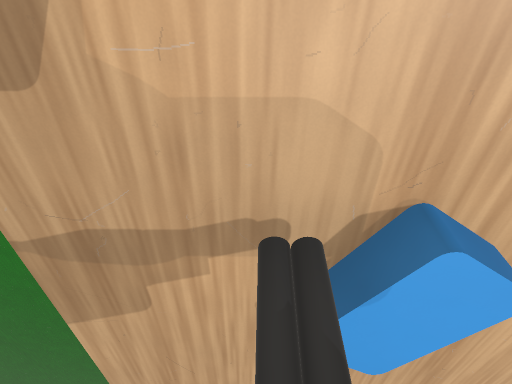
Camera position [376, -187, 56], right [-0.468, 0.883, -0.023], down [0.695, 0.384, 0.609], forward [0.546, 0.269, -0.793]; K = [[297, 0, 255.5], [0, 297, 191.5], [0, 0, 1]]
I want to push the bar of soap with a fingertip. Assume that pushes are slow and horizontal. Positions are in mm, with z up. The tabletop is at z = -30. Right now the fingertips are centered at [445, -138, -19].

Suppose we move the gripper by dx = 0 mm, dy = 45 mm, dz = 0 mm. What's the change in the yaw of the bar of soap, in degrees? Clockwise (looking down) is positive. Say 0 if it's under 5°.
14
